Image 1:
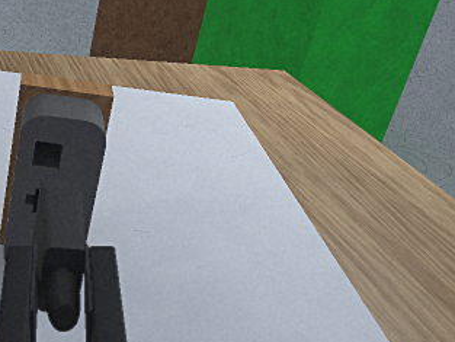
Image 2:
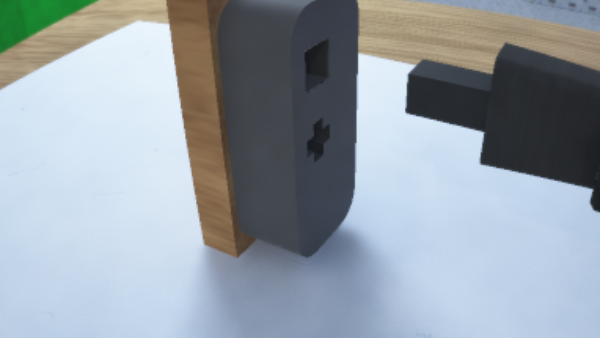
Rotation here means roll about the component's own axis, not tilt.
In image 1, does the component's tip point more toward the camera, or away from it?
Away
